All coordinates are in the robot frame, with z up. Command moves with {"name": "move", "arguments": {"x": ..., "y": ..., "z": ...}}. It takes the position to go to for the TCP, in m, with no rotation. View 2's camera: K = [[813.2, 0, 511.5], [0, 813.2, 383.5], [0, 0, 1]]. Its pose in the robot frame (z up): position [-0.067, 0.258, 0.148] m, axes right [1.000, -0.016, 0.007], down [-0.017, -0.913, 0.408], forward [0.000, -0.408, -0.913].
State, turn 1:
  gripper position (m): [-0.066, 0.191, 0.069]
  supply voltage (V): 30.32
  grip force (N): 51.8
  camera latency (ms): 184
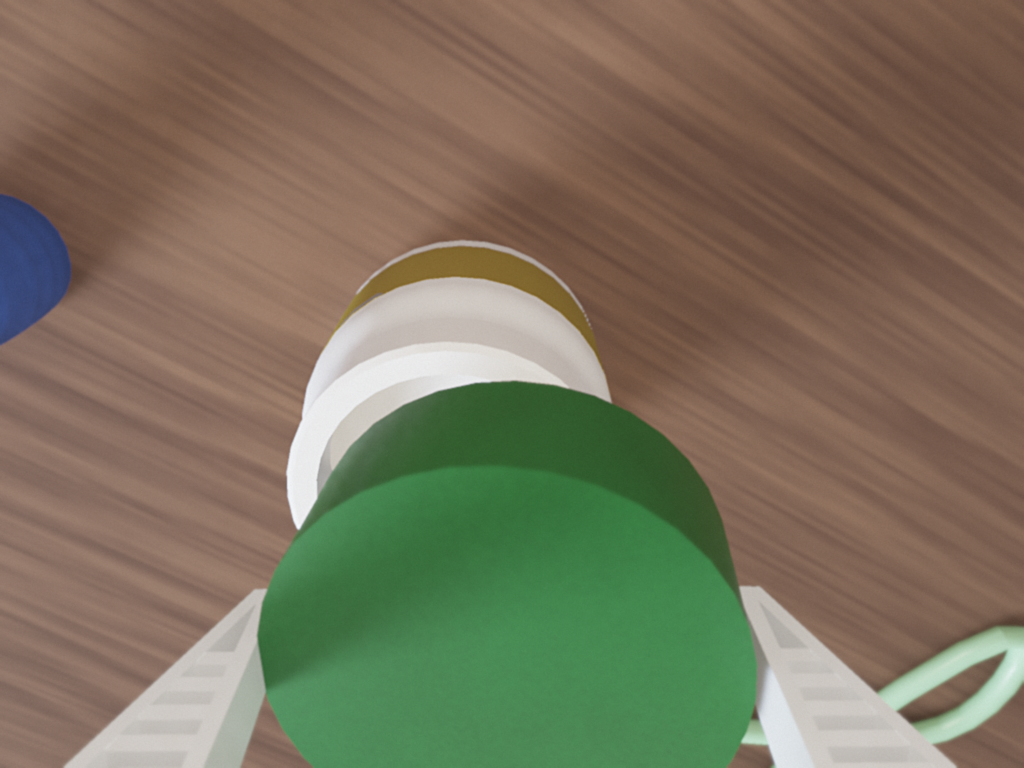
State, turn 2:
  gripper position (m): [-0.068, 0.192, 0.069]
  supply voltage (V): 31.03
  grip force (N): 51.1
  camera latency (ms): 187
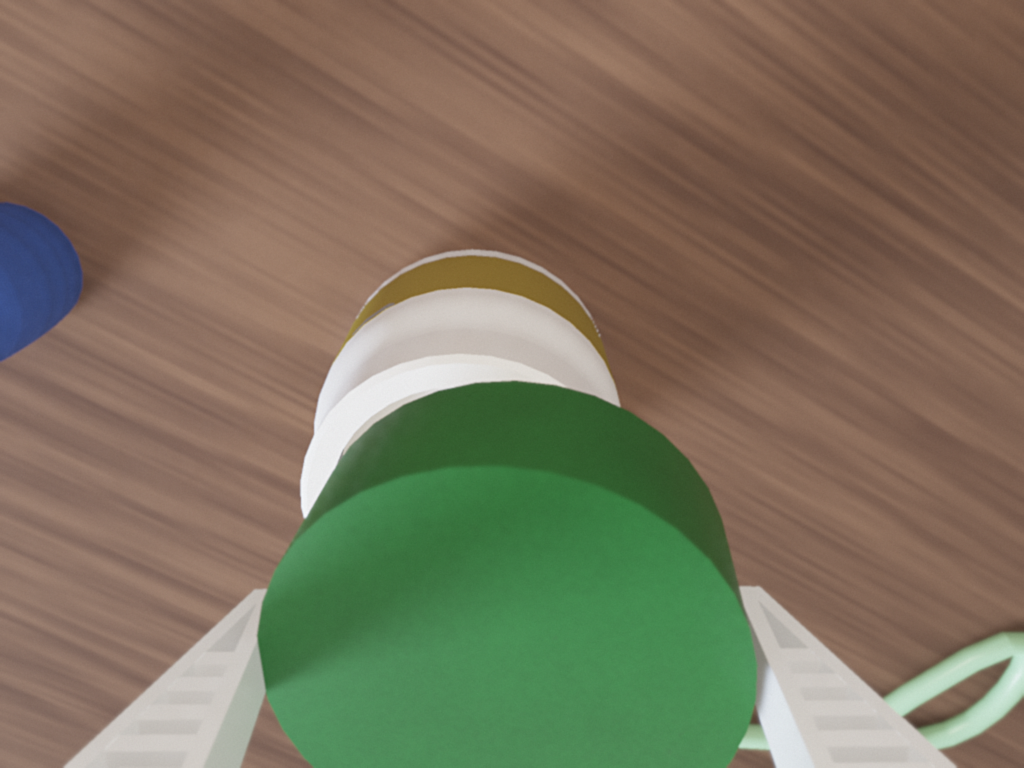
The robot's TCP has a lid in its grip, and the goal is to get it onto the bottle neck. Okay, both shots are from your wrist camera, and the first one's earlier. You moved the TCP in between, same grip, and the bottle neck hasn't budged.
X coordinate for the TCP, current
-0.068 m
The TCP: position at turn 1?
[-0.066, 0.191, 0.069]
